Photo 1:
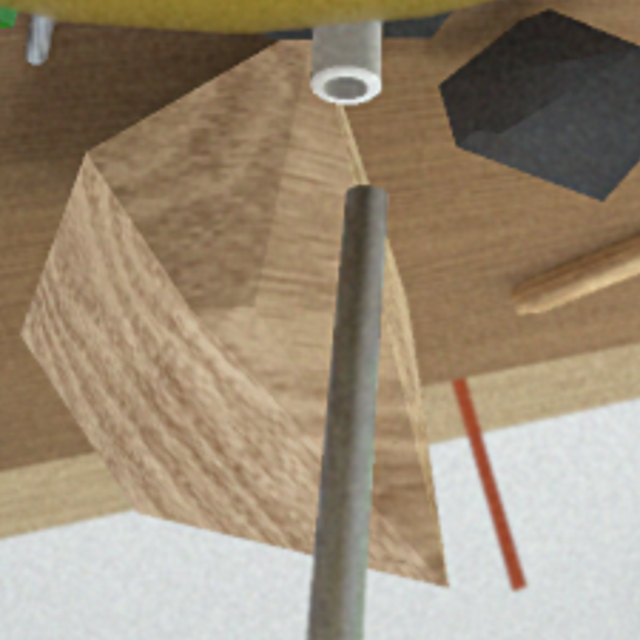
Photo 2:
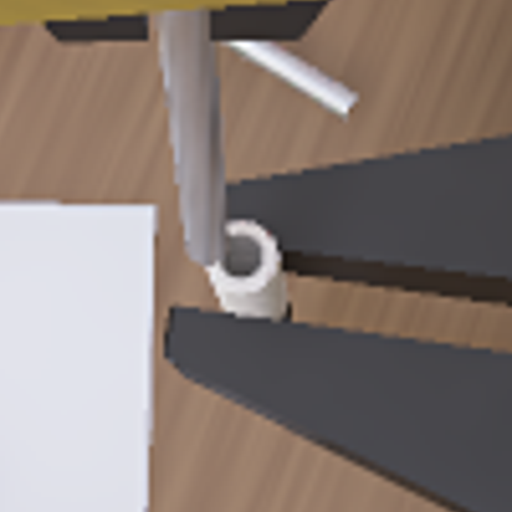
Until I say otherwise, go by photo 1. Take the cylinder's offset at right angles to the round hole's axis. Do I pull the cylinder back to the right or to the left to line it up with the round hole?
left
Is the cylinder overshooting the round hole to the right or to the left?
right
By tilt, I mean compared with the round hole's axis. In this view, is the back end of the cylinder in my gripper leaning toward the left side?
Yes
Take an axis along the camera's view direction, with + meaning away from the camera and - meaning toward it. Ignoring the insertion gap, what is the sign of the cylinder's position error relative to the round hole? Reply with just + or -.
+
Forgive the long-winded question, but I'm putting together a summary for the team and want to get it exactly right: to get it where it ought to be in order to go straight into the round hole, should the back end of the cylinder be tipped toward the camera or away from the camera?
Away
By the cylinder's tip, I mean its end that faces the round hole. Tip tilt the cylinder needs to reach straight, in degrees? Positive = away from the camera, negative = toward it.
-3°
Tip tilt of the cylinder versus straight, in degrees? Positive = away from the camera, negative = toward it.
+3°
